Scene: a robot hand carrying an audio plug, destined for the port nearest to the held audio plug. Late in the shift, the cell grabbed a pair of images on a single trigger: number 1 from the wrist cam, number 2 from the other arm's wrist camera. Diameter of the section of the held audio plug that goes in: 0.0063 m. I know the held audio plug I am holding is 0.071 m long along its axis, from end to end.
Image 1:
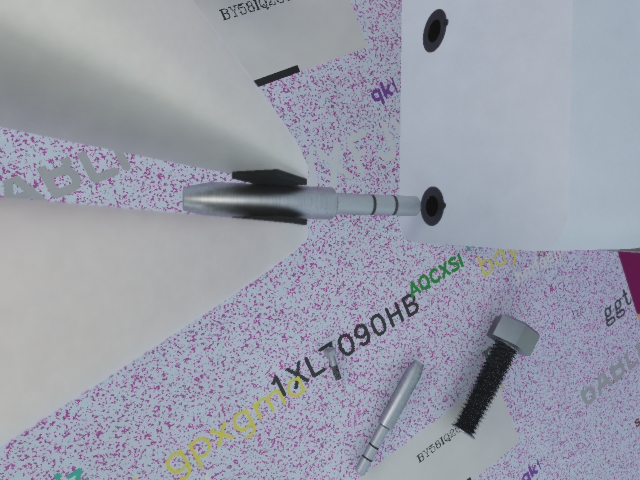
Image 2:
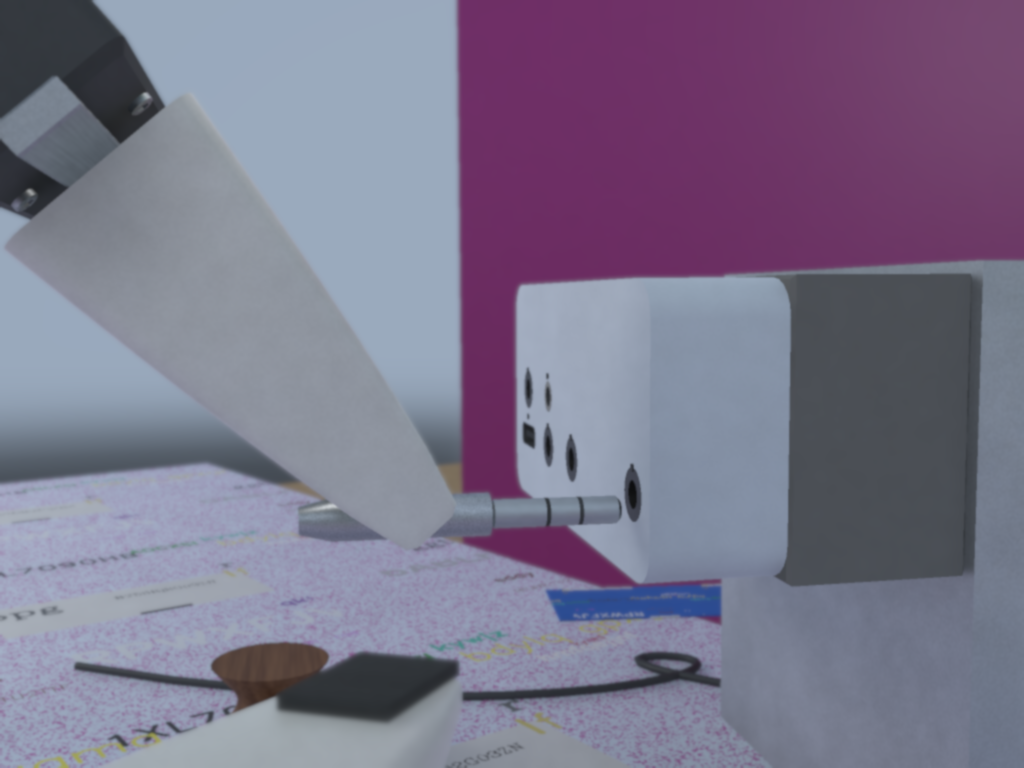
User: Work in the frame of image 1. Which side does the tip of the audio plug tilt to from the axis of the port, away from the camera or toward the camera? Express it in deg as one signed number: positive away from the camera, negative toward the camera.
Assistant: 1
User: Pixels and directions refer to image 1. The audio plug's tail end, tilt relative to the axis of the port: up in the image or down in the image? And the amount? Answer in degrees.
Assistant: 0 degrees
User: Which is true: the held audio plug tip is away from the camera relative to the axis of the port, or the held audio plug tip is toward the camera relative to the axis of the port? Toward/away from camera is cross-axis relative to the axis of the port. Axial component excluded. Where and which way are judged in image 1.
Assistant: away
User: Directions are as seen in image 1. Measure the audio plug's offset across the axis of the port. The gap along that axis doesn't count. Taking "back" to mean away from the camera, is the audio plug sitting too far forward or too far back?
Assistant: too far back
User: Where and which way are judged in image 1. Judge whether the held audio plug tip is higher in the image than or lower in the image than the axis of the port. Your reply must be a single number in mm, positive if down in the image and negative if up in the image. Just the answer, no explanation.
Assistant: 0.1
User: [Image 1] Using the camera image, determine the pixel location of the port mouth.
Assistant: (431, 206)
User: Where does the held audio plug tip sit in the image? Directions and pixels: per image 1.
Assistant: (417, 206)
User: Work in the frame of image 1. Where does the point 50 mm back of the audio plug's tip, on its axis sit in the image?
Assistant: (264, 201)
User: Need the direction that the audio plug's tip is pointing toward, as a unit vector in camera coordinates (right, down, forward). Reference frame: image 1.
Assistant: [0.93, 0.00, 0.38]
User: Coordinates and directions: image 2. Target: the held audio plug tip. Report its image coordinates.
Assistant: (619, 509)
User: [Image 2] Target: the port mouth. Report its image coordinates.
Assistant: (632, 494)
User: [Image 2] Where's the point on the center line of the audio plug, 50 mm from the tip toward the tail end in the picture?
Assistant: (398, 517)
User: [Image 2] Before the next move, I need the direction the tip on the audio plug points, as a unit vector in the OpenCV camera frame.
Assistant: [0.98, -0.01, 0.19]
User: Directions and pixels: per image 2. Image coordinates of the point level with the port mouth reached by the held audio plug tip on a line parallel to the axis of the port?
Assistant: (632, 508)
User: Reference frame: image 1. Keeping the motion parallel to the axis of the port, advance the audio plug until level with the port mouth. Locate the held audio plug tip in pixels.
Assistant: (425, 206)
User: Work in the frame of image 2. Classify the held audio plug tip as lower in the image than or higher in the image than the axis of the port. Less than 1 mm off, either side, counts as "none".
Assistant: lower
